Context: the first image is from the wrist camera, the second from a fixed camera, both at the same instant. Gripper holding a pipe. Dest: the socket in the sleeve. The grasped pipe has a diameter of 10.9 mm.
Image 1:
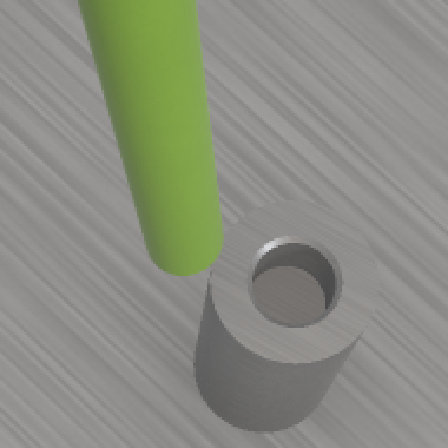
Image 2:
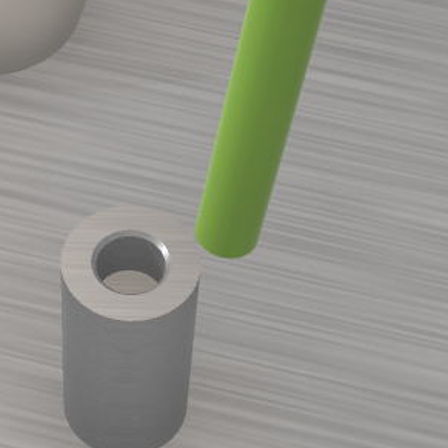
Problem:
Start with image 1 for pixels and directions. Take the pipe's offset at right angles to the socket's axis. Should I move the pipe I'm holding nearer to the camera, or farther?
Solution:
I should move it nearer.
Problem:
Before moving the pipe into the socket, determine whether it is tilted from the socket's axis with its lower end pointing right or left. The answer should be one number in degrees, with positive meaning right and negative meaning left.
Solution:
6.1
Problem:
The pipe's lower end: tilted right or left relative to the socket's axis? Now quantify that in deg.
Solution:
right, 6.1°
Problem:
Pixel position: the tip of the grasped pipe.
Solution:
(184, 238)
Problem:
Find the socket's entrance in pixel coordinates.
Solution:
(294, 281)
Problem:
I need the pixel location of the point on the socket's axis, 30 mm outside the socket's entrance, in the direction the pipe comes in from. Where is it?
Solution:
(324, 203)
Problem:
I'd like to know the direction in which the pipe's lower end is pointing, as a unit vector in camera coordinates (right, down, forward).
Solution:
[0.11, 0.14, 0.98]
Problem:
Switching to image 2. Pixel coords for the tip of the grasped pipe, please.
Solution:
(226, 232)
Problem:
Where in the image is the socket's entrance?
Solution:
(130, 262)
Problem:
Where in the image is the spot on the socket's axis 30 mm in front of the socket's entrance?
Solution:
(135, 150)
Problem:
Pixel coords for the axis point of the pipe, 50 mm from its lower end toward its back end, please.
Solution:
(283, 17)
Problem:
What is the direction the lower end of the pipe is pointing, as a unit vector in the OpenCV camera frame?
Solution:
[-0.11, 0.56, 0.82]
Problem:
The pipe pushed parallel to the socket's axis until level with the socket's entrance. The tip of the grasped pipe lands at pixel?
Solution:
(225, 247)
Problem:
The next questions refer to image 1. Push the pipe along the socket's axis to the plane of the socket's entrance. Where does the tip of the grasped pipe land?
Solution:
(183, 247)
